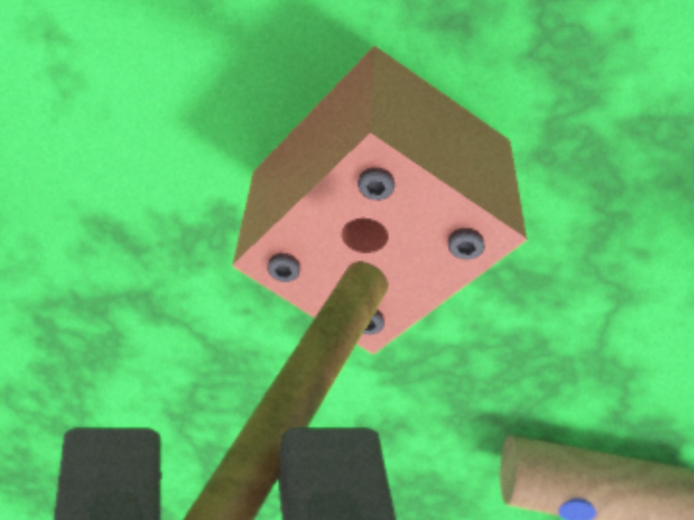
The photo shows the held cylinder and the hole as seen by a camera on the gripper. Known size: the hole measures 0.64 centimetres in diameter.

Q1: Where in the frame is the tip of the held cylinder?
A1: [366, 279]
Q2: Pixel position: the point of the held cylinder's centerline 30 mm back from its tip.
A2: [258, 455]
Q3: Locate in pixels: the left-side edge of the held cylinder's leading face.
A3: [345, 273]
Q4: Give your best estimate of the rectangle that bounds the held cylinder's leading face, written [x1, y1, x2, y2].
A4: [345, 261, 388, 298]
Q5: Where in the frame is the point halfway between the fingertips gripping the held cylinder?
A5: [220, 452]
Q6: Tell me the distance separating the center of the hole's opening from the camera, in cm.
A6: 12.8 cm
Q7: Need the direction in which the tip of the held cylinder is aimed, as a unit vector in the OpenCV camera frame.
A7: [0.51, -0.45, 0.73]
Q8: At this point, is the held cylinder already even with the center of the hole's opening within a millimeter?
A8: No
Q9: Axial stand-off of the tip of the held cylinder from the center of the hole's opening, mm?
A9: 12 mm
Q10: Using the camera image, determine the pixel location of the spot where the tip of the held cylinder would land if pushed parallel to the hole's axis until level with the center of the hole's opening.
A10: [369, 218]
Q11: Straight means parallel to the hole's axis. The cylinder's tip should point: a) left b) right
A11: a
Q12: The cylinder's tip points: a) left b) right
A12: b
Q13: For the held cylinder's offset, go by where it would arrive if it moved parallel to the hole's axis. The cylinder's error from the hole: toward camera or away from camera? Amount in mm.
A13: Toward camera, 3 mm.
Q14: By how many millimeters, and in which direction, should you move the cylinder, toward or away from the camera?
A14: 3 mm away from the camera
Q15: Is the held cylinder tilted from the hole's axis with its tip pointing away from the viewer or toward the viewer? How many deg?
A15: Away, 4°
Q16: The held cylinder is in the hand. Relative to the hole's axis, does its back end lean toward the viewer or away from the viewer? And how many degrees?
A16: Toward, 4°
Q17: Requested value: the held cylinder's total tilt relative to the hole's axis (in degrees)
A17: 20°
